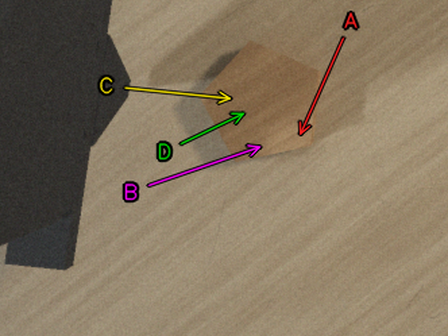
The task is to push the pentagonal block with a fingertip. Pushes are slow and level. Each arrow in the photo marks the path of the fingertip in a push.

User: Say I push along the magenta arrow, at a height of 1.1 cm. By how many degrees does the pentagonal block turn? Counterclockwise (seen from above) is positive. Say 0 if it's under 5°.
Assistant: 22
